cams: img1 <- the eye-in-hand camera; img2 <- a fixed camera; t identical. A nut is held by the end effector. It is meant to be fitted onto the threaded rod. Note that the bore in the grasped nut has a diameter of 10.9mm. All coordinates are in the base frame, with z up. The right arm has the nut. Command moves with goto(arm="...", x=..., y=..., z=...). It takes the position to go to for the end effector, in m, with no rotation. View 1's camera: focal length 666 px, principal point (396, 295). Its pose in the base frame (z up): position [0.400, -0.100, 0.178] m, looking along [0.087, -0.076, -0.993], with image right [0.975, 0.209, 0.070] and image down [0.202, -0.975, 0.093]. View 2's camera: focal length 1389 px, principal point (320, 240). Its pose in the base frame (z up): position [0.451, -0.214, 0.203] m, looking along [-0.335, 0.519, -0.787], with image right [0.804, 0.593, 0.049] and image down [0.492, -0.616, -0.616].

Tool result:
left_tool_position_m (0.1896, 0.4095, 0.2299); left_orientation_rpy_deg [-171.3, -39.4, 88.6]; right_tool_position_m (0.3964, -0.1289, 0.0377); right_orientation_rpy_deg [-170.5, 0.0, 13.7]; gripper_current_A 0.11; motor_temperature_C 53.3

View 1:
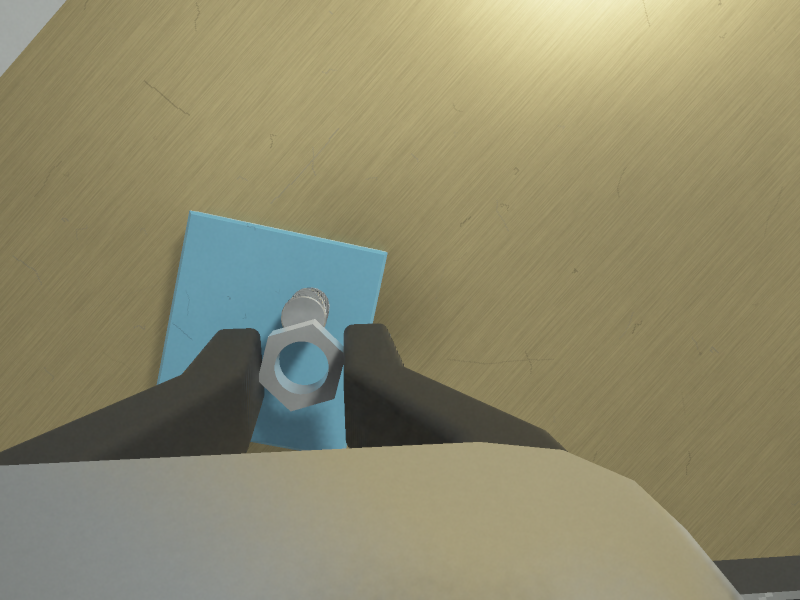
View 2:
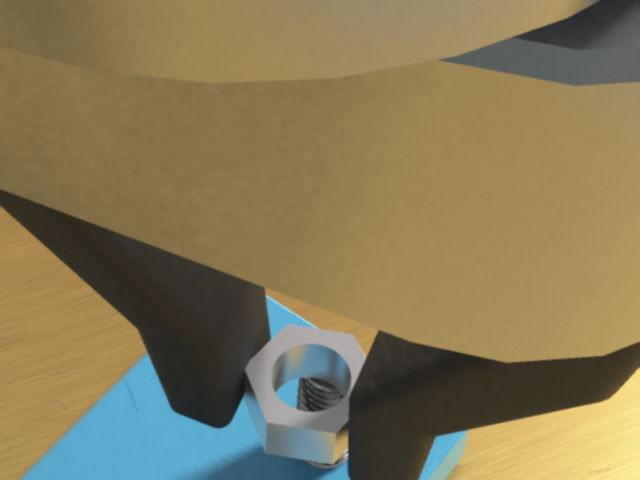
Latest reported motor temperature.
53.3 C
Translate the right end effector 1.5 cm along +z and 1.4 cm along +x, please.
goto(arm="right", x=0.4104, y=-0.1289, z=0.0527)
